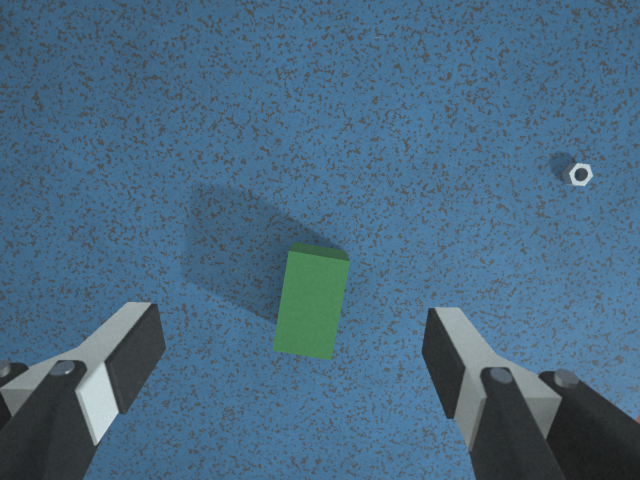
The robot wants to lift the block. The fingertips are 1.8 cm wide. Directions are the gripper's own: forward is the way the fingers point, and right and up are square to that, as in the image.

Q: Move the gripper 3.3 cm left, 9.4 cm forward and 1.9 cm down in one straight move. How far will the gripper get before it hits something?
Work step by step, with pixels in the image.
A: Path of the gripper's tip: (293, 328) to (251, 254)
Height above the table: 11.2 cm to 1.6 cm
After 7.9 cm, a finger hits the block at (340, 280).
Answer: About 7.9 cm

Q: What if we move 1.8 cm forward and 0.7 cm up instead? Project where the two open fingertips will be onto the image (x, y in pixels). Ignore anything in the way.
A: (180, 281) and (413, 285)

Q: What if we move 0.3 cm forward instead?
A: (166, 321) and (421, 326)
